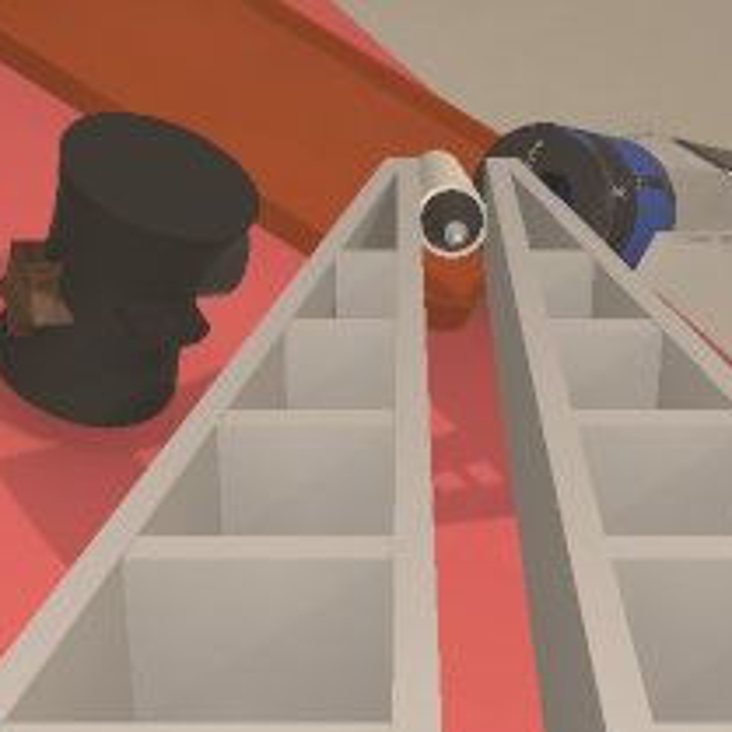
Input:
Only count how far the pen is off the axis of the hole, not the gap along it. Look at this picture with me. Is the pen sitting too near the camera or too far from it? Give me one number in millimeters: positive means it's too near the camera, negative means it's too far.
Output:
+11.6 mm

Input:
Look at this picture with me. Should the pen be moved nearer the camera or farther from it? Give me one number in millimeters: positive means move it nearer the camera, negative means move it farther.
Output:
-11.6 mm

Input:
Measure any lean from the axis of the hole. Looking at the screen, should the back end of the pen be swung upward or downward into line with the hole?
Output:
upward

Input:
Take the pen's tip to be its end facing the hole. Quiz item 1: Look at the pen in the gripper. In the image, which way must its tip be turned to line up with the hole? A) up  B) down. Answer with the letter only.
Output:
B

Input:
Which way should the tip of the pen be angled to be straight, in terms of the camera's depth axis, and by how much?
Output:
Toward the camera, 32°

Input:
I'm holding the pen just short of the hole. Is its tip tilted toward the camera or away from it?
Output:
Away from the camera.

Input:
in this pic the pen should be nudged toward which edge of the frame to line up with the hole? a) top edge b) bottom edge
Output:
b

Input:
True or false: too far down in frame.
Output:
False

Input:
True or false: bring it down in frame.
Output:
True
